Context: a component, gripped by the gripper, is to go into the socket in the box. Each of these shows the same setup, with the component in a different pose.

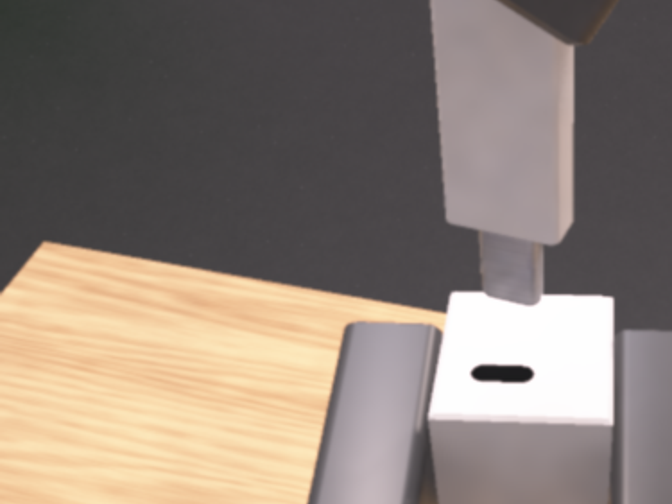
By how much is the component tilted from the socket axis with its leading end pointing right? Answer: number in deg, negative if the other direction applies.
0
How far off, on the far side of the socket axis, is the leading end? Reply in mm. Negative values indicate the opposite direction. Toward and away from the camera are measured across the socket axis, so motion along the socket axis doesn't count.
0
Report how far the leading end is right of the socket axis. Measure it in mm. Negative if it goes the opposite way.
1
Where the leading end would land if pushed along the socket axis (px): (515, 374)

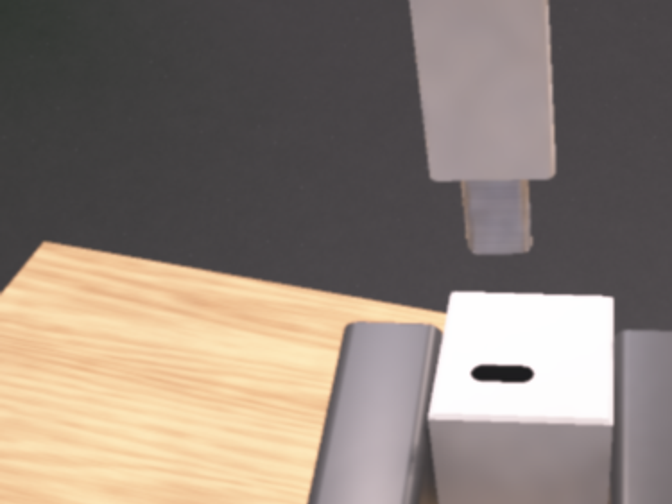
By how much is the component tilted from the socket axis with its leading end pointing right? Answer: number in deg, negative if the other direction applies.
2
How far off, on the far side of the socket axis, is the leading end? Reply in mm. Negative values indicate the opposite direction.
2
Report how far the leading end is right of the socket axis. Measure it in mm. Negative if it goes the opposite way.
0
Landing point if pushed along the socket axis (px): (504, 362)

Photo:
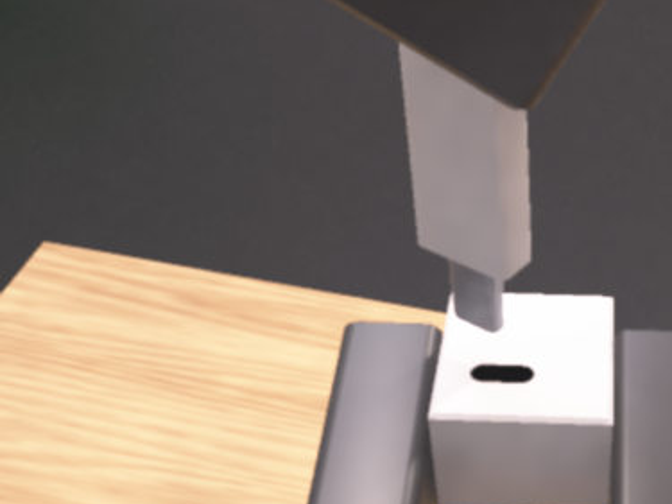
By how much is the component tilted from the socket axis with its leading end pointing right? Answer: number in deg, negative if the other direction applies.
0
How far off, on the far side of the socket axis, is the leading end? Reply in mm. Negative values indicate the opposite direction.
5
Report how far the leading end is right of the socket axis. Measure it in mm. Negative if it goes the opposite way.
-2
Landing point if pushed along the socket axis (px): (480, 349)

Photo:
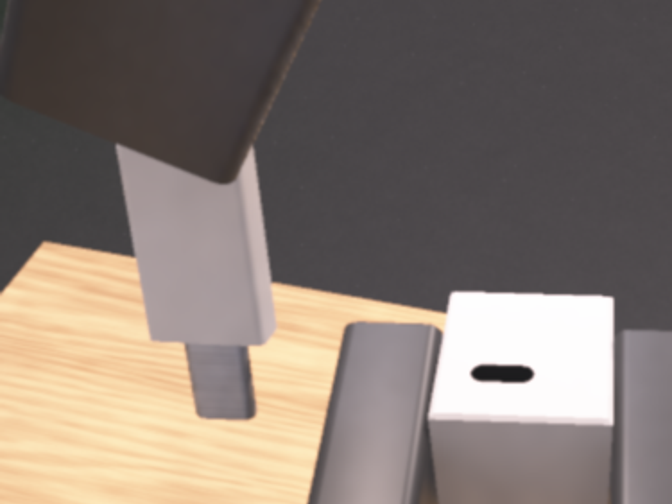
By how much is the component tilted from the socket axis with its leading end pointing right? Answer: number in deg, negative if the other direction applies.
-5
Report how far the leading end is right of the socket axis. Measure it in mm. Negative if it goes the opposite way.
-31
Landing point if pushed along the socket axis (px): (228, 418)

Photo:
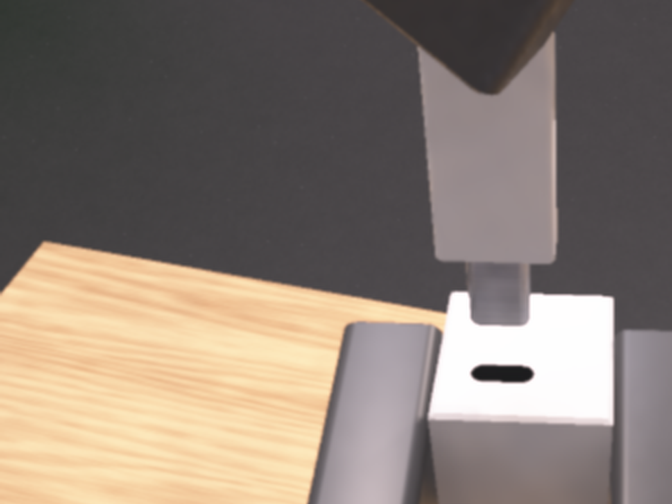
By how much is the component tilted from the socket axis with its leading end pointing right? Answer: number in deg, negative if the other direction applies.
0
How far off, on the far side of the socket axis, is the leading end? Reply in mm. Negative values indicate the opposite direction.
0
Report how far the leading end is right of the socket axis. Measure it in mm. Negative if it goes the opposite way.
0
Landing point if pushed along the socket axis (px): (502, 375)
